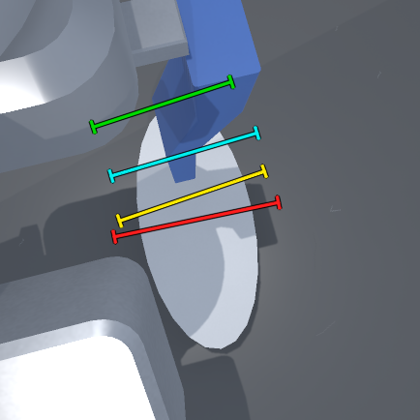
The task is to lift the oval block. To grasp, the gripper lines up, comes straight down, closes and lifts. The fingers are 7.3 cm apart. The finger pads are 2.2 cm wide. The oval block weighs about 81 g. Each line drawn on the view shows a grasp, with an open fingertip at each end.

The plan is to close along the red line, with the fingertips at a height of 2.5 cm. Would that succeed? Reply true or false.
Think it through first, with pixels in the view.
Open fingertips: [114, 236] and [278, 202]
Way in: clear.
Between the pads: nothing. They close 0.5 cm short of it.
Answer: false
